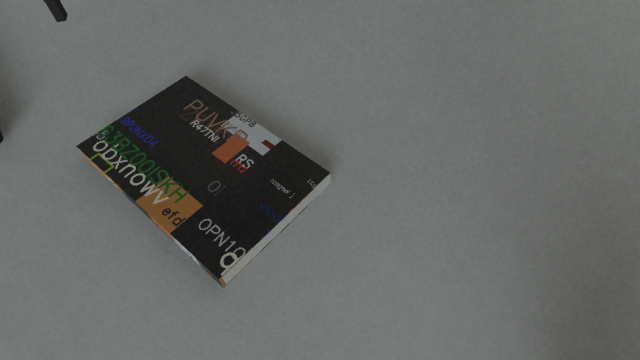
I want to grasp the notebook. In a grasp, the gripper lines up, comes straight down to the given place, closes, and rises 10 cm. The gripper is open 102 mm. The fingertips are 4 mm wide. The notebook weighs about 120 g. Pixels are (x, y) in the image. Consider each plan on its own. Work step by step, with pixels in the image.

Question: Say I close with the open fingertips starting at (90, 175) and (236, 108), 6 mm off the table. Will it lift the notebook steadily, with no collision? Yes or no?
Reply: Way in: clear.
The fingers overlap it by 5 mm from their tips.
Width at the pads: 93 mm
Once gripped, the pads press on it about 15° from head-on.
Weight: about 120 g
Center of mass: (201, 164), 32 mm horizontally from the middle of where it's gripped
The pads can hold that.
Answer: Yes

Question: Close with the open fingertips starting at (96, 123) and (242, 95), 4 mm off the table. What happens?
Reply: Way in: clear.
The fingers overlap it by 8 mm from their tips.
They meet a corner or a slope.
That's too steep for friction to hold.
Answer: It slips out as the fingers close.

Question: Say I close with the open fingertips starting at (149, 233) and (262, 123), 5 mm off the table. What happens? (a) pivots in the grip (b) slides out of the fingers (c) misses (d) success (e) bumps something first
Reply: Way in: clear.
The fingers overlap it by 7 mm from their tips.
Width at the pads: 89 mm
Once gripped, the pads press on it about 5° from head-on.
Weight: about 120 g
Center of mass: (201, 164), 9 mm horizontally from the middle of where it's gripped
The pads can hold that.
Answer: d

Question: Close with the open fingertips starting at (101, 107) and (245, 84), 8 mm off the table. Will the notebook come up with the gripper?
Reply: Way in: clear.
The fingers overlap it by 4 mm from their tips.
They meet a corner or a slope.
That's too steep for friction to hold.
Answer: No

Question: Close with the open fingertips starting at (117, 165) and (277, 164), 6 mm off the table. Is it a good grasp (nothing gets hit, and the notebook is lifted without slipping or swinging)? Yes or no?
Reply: Way in: a finger hits the notebook at (285, 163).
Answer: No

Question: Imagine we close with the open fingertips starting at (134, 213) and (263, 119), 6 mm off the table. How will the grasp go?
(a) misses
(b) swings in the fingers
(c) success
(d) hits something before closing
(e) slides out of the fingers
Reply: Way in: clear.
The fingers overlap it by 6 mm from their tips.
Width at the pads: 88 mm
Once gripped, the pads press on it head-on.
Weight: about 120 g
Center of mass: (201, 164), 1 mm horizontally from the middle of where it's gripped
The pads can hold that.
Answer: c

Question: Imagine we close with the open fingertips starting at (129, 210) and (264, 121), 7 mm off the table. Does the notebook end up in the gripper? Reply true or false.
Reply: Way in: clear.
The fingers overlap it by 4 mm from their tips.
Width at the pads: 89 mm
Once gripped, the pads press on it about 5° from head-on.
Weight: about 120 g
Center of mass: (201, 164), 0 mm horizontally from the middle of where it's gripped
The pads can hold that.
Answer: true

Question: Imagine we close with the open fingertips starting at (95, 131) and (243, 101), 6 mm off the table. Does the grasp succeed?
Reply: Way in: clear.
The fingers overlap it by 6 mm from their tips.
They meet a corner or a slope.
That's too steep for friction to hold.
Answer: No
